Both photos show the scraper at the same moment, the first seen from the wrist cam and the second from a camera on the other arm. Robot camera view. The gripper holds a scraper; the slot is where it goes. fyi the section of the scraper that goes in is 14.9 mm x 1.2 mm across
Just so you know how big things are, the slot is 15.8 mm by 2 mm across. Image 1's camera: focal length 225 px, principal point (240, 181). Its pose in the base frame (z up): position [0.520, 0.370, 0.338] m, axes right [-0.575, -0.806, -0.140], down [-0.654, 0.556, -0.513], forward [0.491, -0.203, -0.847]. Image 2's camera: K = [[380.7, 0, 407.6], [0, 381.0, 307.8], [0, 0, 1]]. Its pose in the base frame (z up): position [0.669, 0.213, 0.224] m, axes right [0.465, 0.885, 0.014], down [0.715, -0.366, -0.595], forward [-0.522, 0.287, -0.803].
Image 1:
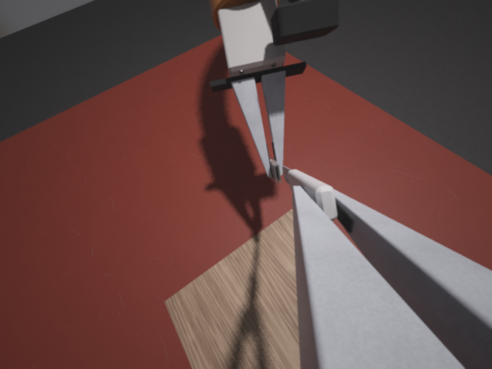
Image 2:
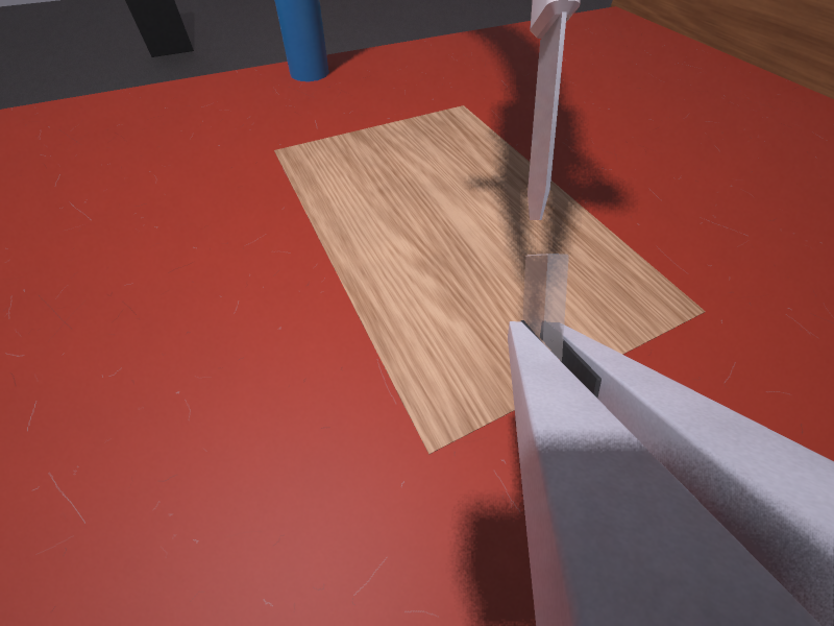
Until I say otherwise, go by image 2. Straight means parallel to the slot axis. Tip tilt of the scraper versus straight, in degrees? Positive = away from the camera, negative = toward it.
+5°
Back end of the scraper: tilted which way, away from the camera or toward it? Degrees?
Toward the camera, 5°
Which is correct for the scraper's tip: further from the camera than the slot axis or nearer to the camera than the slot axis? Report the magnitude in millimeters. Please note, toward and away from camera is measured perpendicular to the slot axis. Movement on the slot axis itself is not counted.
Nearer, 4.6 mm
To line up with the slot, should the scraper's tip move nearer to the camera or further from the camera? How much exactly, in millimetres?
Further, 4.6 mm
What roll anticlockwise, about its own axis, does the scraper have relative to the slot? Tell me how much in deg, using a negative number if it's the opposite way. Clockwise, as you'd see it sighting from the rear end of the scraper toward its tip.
1
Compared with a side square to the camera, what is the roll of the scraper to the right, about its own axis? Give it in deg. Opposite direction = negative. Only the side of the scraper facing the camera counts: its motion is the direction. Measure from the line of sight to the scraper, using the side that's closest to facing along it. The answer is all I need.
19
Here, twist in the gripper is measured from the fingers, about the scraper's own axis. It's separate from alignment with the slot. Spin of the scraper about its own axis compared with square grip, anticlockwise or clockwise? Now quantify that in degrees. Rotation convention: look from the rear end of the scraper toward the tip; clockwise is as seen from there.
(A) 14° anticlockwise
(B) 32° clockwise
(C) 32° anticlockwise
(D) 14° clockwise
A
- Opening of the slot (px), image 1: (277, 174)
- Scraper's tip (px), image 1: (283, 172)
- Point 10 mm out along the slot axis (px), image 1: (279, 176)
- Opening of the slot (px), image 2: (545, 254)
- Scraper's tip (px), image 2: (535, 220)
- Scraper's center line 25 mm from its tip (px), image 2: (543, 127)
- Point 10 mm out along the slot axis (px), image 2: (547, 220)
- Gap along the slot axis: 9.7 mm
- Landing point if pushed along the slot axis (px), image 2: (533, 253)
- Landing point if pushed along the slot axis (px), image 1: (281, 170)
